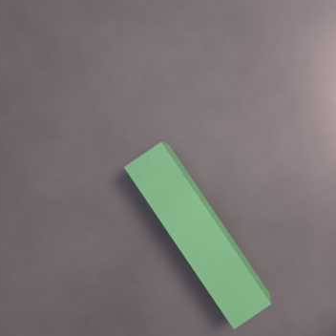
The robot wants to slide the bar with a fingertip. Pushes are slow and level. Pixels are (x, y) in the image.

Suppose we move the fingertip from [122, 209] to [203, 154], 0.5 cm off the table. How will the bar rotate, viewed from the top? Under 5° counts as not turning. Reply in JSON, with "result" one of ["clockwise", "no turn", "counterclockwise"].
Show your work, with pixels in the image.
In the image, it goes mostly right.
The center of mass is at [199, 232].
The push's line passes above the center of mass.
Pushing right, above the center of mass, turns it clockwise.
Answer: {"result": "clockwise"}
